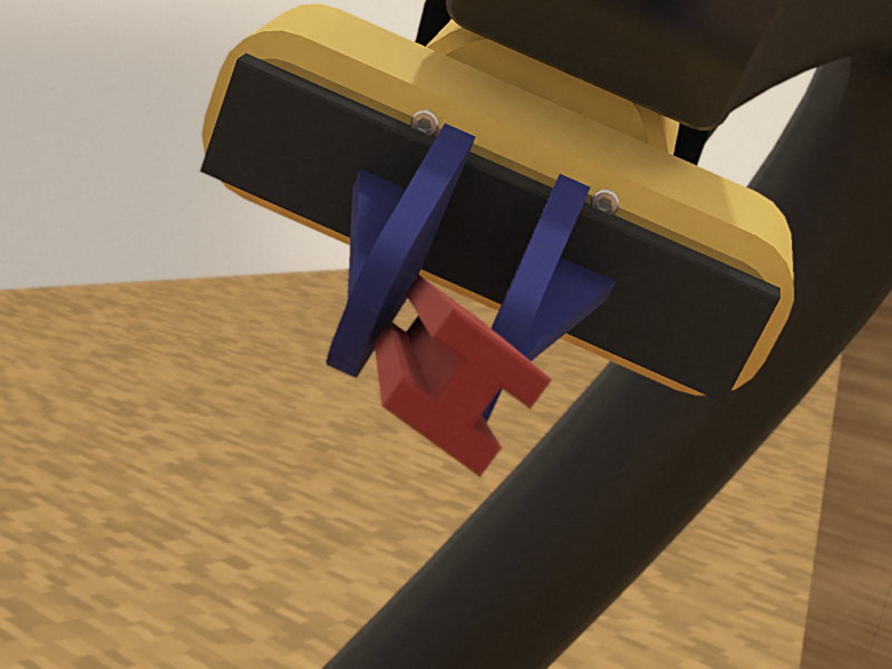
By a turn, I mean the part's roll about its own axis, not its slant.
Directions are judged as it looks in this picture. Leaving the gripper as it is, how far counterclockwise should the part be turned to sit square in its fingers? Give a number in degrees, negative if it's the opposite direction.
+13
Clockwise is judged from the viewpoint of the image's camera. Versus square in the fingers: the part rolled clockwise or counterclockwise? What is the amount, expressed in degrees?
clockwise, 13 degrees
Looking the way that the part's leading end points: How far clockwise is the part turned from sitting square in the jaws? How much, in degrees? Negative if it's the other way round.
-13
